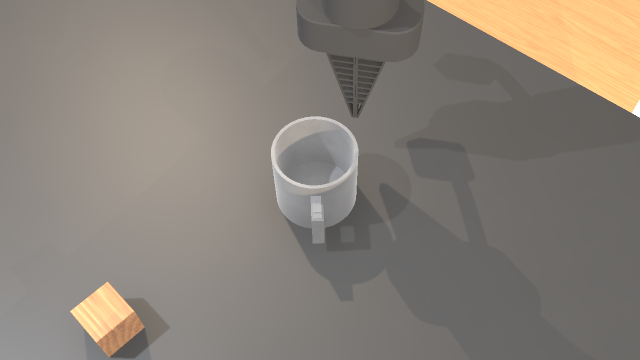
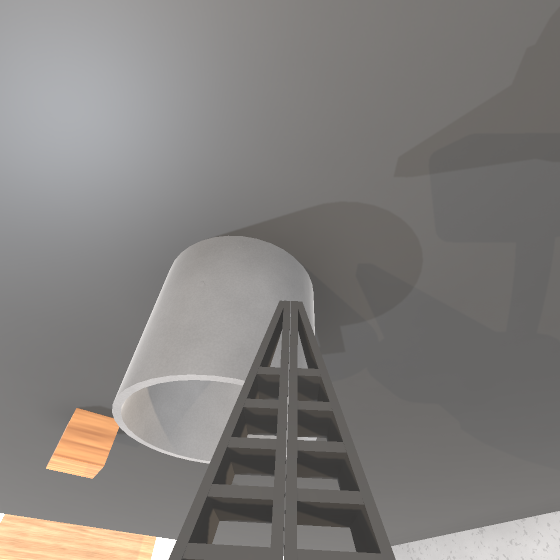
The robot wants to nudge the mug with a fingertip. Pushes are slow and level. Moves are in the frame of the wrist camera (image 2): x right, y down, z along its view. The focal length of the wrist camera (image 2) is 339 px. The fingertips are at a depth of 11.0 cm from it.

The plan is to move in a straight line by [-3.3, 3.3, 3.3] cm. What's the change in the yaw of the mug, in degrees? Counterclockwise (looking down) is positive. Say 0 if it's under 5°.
19
